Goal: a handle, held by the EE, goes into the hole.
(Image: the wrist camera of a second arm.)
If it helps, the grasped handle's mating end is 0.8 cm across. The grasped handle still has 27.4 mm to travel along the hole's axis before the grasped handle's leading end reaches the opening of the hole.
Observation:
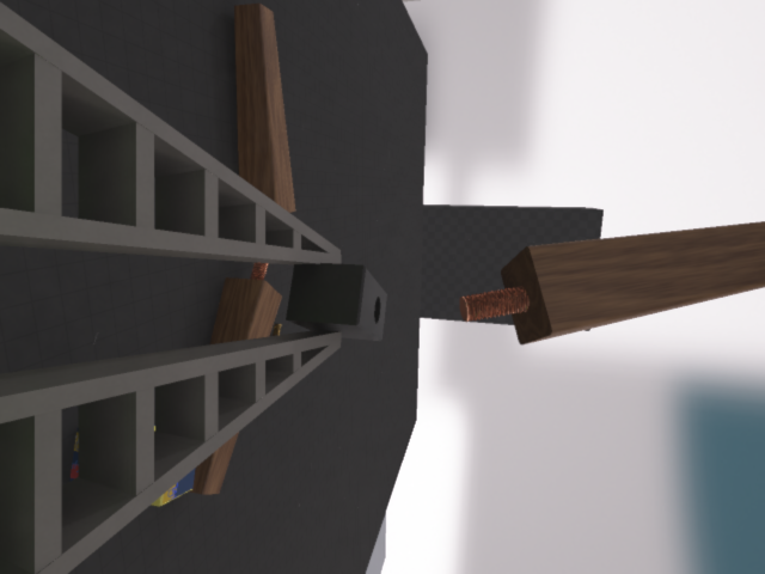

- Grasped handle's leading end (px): x=463, y=309
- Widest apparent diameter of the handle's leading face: 26 px
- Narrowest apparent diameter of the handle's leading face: 7 px
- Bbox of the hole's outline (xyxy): [374, 296, 380, 323]
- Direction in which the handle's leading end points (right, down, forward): [-0.98, 0.16, -0.10]
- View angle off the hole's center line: 78°
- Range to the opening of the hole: 14.4 cm
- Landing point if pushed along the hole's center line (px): x=372, y=303
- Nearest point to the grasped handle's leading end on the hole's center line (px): x=463, y=316

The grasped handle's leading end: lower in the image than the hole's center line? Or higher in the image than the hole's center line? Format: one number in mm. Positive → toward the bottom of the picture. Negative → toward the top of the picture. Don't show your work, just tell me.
-2.1

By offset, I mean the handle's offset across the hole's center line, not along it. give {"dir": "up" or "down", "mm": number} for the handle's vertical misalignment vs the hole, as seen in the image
{"dir": "up", "mm": 2.1}

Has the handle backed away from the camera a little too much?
No

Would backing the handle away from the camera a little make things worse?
No

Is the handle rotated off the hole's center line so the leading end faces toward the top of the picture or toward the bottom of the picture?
Down

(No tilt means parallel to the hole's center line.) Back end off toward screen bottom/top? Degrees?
Toward screen top, 14°

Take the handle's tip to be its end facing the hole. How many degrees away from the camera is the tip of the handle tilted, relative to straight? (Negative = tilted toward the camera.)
-17°

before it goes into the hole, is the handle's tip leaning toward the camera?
yes
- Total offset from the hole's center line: 7.6 mm
